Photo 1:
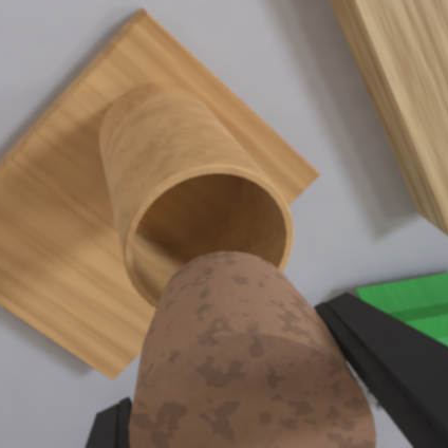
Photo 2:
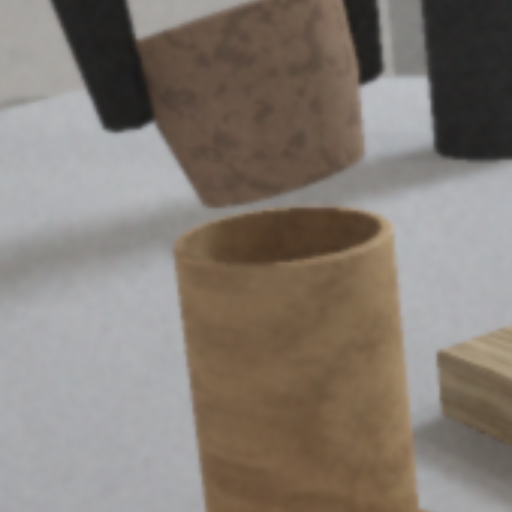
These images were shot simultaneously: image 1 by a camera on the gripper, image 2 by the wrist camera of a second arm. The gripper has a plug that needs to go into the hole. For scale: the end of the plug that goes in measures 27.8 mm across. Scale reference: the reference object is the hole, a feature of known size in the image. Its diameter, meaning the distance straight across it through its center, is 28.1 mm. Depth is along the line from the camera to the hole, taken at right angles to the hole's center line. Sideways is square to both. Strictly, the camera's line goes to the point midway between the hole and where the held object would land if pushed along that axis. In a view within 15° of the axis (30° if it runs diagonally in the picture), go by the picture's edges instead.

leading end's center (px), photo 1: (228, 314)
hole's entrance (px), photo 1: (210, 246)
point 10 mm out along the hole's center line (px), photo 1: (228, 281)
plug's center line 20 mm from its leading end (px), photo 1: (246, 416)
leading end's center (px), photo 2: (282, 176)
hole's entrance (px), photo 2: (281, 233)
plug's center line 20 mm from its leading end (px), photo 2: (236, 34)
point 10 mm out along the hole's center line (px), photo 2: (273, 164)
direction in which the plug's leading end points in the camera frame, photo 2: [0.32, 0.94, 0.10]
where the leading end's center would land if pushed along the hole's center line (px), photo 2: (290, 245)
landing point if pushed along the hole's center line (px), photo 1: (212, 278)
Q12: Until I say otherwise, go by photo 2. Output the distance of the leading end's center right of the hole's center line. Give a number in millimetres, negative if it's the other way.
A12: 1.1
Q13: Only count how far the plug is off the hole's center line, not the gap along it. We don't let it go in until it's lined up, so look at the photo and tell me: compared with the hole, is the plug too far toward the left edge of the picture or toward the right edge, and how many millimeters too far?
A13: Toward the right edge, 1.1 mm
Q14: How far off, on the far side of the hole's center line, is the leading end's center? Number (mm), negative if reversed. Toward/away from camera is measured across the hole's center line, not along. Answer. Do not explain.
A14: -6.5
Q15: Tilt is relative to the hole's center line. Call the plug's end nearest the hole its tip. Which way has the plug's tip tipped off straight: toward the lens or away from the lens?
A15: Toward the lens, by 2°.
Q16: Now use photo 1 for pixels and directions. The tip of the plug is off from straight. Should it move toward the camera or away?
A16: toward
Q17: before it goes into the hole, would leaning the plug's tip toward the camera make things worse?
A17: no
